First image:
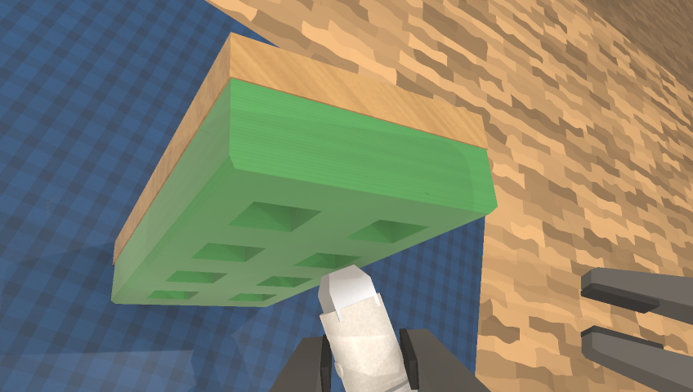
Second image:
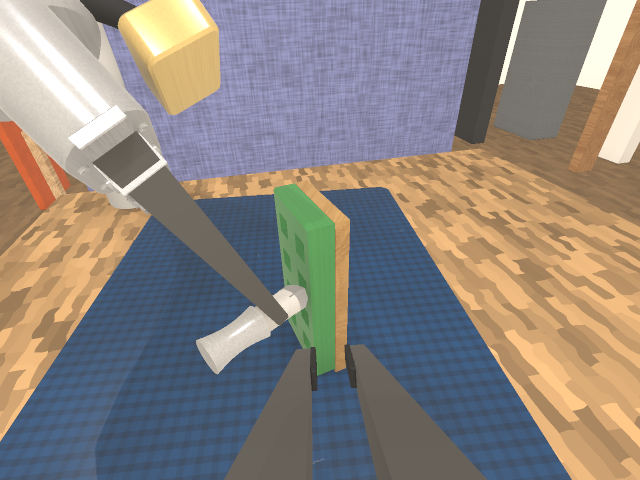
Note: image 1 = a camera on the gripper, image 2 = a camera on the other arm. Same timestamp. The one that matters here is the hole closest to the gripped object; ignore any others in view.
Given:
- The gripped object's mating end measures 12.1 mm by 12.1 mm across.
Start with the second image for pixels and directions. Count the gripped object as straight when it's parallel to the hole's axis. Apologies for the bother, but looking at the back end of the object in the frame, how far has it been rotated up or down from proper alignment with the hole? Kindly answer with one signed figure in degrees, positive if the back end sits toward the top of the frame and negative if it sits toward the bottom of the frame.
-15°
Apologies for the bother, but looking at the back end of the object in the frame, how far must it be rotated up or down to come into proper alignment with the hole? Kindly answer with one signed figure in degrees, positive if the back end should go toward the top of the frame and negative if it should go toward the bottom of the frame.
+15°
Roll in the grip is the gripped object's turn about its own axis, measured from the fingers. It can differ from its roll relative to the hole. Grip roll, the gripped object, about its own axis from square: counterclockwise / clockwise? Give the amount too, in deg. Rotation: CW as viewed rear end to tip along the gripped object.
clockwise, 20°
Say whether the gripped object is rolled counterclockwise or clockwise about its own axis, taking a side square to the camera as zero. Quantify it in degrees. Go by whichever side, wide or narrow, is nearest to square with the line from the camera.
clockwise, 34°
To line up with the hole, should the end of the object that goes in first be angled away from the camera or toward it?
toward
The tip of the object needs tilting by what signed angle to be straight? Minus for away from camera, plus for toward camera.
+14°
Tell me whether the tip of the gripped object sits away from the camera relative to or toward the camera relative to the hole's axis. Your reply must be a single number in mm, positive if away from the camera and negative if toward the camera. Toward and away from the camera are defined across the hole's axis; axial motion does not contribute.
-1.9
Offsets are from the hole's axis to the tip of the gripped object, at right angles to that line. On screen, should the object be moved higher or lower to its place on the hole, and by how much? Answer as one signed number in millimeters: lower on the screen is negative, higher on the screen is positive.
+4.5 mm
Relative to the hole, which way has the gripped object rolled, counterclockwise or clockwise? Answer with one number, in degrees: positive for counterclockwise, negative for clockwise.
16
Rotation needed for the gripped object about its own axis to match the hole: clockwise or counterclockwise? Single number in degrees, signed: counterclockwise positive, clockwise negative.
-16
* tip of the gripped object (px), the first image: (337, 270)
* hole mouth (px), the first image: (326, 261)
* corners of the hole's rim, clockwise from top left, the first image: (292, 265), (316, 252), (362, 256), (335, 268)
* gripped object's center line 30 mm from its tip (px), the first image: (376, 377)
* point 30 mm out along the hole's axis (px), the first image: (333, 381)
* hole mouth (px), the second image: (302, 284)
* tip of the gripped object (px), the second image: (302, 291)
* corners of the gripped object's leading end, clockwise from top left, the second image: (297, 285), (304, 288), (308, 298), (300, 295)
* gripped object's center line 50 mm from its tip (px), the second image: (231, 340)
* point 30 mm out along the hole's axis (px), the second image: (254, 299)
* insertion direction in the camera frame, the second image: [0.91, -0.26, 0.32]
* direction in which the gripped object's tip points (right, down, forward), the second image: [0.72, -0.43, 0.55]
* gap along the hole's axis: 1.8 mm
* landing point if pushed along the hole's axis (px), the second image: (305, 290)
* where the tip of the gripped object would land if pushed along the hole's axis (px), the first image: (337, 264)
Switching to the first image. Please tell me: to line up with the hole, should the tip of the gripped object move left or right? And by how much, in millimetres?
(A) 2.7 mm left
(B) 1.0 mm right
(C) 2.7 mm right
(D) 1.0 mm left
A
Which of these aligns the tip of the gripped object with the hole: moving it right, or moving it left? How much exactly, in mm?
left, 2.7 mm
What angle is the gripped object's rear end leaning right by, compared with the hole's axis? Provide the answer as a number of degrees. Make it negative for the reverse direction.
16
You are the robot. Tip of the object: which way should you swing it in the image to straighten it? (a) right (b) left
a
